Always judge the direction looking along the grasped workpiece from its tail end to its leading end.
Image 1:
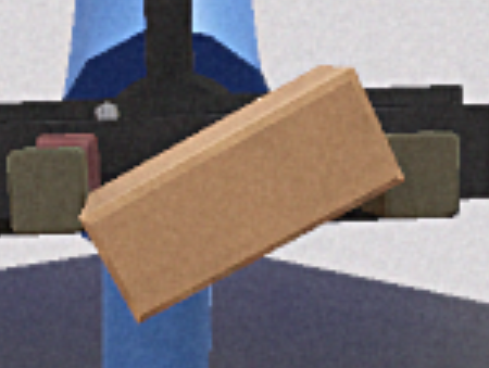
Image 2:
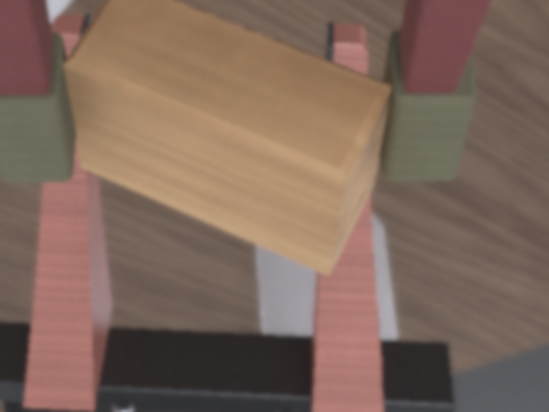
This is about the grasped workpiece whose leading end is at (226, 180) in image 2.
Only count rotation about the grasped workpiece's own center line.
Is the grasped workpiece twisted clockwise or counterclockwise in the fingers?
Clockwise
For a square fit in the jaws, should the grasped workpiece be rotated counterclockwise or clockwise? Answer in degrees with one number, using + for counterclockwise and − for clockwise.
26
